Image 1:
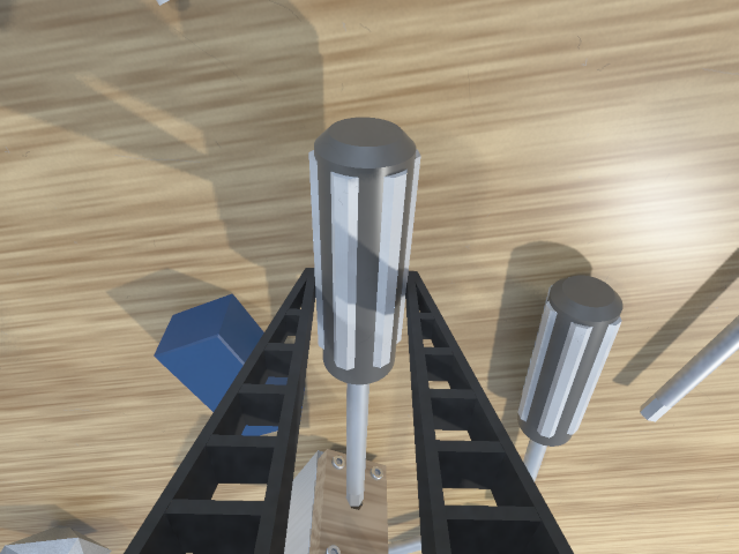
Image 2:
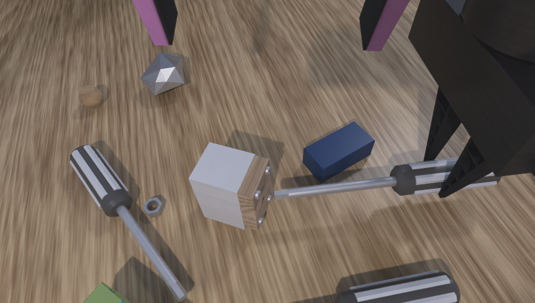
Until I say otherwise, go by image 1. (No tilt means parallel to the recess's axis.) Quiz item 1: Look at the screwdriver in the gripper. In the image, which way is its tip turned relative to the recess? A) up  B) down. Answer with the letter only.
B

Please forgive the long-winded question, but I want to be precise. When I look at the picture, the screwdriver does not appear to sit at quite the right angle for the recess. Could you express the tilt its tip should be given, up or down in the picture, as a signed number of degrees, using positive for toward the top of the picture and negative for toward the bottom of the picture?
+18.7°

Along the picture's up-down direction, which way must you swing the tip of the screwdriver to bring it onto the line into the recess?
Upward

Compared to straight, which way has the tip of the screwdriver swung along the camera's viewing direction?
Away from the camera

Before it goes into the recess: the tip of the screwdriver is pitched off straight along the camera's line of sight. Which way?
Away from the lens

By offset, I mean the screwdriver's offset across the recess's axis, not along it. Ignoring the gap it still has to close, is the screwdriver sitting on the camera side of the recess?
Yes

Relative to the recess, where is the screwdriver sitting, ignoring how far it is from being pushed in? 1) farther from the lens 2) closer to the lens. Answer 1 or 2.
2

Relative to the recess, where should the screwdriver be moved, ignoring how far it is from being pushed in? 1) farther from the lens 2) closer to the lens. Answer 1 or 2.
1
